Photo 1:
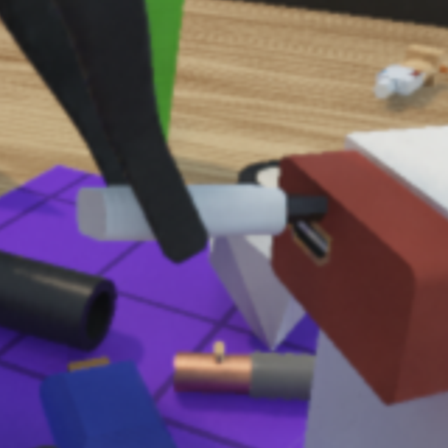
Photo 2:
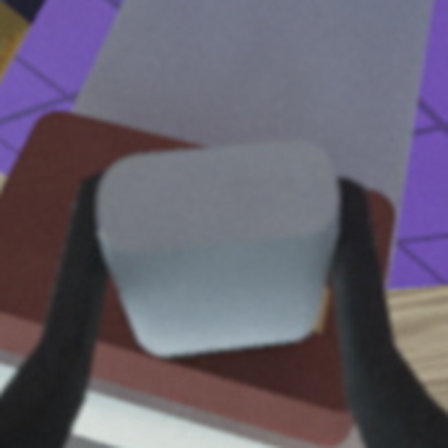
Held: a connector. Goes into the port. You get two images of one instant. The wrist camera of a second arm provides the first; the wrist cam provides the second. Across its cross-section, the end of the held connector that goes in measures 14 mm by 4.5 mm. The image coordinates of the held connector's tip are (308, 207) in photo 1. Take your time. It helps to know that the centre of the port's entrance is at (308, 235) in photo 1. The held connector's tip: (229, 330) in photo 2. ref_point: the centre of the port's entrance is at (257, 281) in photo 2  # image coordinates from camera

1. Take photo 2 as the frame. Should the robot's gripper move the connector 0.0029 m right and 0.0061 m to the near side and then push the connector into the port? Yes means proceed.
No. That move goes the wrong way. Tilt the connector's tail end 5° to the far side, pivoting on its tip. Turn it 21° clockwise, as seen from its tail end. Move the connector 0.0029 m right and 0.0061 m to the far side. Then push it straight in.
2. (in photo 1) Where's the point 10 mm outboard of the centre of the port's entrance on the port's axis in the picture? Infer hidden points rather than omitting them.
(258, 241)
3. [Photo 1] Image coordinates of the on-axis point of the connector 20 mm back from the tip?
(204, 210)
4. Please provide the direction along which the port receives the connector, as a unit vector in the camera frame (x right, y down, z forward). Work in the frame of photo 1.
[0.90, -0.10, 0.41]
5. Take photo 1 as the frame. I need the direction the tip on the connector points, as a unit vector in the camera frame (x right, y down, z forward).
[0.89, -0.03, 0.45]
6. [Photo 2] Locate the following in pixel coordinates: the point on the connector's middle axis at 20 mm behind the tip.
(224, 274)
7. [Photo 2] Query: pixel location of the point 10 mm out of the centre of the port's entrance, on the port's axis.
(260, 245)
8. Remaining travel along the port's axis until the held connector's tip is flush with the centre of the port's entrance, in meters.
0.0014 m
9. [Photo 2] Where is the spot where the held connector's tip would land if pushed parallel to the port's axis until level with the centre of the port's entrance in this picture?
(228, 335)
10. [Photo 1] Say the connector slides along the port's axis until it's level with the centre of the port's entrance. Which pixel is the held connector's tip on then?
(315, 206)
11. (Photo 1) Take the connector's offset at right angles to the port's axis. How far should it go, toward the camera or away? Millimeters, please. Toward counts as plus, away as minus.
-4.6 mm
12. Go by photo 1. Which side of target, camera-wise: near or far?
Near.
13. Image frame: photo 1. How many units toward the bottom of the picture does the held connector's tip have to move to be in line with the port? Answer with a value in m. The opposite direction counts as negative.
+0.0050
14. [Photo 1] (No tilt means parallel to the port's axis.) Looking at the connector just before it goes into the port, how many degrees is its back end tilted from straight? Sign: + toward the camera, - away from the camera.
+3°
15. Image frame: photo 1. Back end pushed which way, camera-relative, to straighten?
Away from the camera.
